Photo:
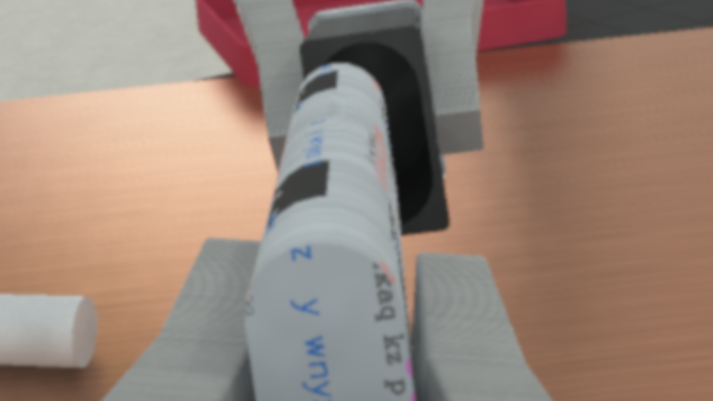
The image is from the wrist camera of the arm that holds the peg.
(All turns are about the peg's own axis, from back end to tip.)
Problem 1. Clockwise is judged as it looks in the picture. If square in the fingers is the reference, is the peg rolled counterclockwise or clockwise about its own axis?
counterclockwise

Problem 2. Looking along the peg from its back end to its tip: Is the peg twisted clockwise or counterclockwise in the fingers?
counterclockwise

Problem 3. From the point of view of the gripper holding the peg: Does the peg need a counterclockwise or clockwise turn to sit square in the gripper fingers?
clockwise
